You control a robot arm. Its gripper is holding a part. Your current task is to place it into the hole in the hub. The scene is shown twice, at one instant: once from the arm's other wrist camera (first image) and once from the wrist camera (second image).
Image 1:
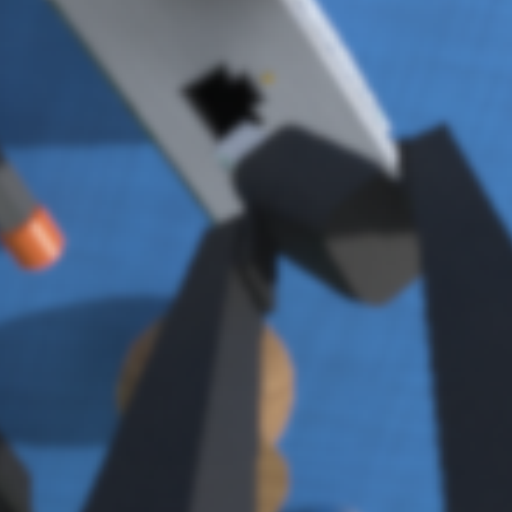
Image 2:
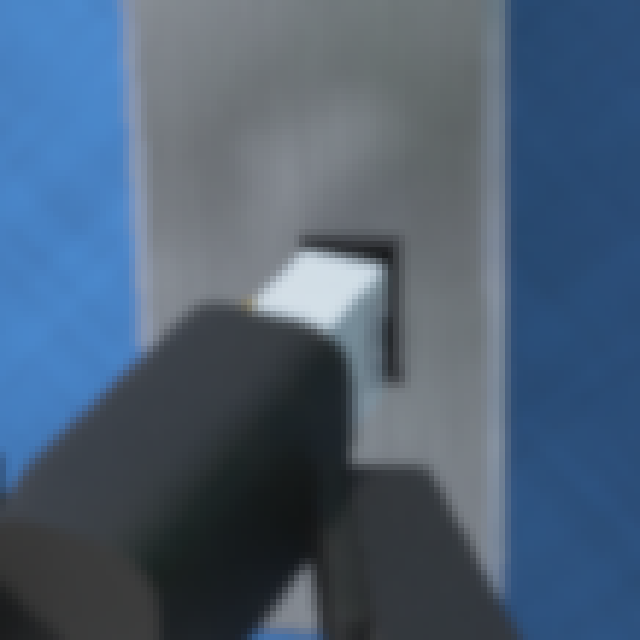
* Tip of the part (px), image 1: (247, 166)
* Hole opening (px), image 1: (222, 106)
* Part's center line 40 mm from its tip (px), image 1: (365, 232)
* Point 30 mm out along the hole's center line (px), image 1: (254, 203)
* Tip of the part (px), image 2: (345, 323)
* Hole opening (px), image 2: (352, 310)
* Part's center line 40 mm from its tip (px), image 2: (101, 600)
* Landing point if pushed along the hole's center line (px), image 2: (353, 267)
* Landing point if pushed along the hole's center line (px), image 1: (233, 125)
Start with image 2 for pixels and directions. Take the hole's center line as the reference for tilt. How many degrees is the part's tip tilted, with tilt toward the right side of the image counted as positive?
18°
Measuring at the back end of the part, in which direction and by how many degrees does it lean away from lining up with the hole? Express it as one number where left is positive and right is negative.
+18°
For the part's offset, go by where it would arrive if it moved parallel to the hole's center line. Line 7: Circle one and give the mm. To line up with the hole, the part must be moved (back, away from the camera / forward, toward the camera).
Back, away from the camera, 4.0 mm
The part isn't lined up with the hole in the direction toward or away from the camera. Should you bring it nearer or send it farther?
Farther
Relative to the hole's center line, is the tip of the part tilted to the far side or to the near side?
Near side
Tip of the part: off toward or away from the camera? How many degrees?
Toward, 10°
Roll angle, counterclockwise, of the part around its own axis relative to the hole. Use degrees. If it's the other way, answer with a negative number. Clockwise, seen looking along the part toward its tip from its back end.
-3
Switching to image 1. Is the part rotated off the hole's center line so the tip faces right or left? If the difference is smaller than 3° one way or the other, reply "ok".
Left
